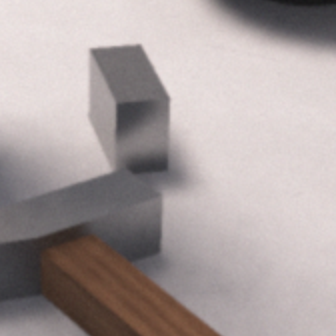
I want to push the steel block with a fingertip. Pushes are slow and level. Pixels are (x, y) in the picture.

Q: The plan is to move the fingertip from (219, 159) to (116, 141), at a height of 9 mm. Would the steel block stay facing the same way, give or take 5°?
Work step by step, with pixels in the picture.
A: In the picture, it goes mostly left.
The center of mass is at (127, 108). Projected to the push's height, it's at (127, 126).
The push's line passes below the center of mass.
Pushing left, below the center of mass, turns it clockwise.
Answer: No.
